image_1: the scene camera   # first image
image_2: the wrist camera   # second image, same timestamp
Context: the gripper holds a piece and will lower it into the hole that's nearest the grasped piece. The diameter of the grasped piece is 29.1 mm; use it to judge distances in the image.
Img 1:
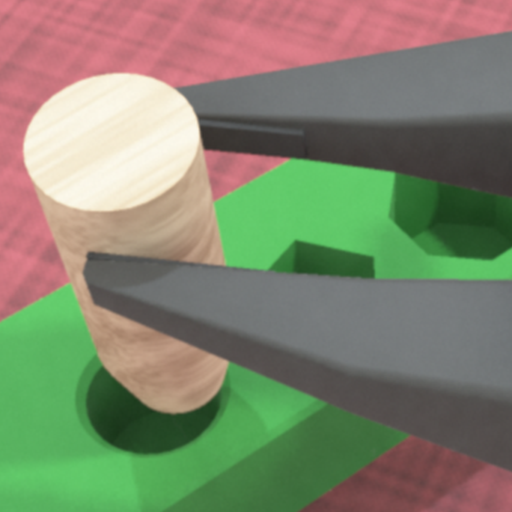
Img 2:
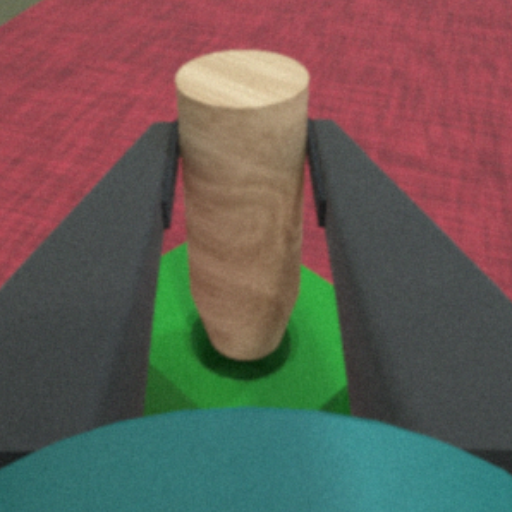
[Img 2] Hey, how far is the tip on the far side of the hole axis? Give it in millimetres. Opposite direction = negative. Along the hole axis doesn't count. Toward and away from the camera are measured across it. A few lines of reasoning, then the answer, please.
Img 2: tip at (245, 331), hole at (241, 333)
Img 1: tip at (177, 371), hole at (152, 391)
Let g be the gap along the axis, d the offset away from img 2's camera, and s the offset to the right in img 2
s ≈ 1.1 mm
In img 2 it looks 0.9 mm out along the axis: 0.69 g + 0.73 d = 0.9
In img 1 it looks 6.1 mm across the axis (right is positive): -0.87 d + 0.5 s = 6.1
Solving: g = 8.1 mm, d = -6.4 mm
Answer: -6.4

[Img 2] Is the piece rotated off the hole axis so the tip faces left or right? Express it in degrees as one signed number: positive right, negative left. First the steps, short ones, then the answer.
Tip at (245, 331)
50 mm back along its center line: (243, 183)
If it were straight, that would be at (263, 183)
The difference has a component of 19.6 px left
At about 4.17 px/mm, that's 19.6 / 4.17 = 4.7 mm
Its upper end leans asin(4.7 / 50) = 5° that way, so its tip points right
Answer: 5

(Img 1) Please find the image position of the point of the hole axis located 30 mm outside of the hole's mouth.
(133, 308)

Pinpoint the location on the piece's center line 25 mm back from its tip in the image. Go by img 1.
(160, 309)

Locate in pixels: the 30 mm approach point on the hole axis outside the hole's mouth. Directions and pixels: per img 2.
(250, 255)

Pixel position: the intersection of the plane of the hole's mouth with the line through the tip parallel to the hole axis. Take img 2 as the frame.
(243, 351)

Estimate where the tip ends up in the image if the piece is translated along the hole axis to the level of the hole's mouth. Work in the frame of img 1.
(182, 392)

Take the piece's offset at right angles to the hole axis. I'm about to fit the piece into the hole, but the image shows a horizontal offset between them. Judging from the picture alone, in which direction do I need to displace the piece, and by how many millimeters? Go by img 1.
Left, 6.2 mm.

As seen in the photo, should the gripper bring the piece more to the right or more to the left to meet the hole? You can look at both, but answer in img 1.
It should bring it more to the left.
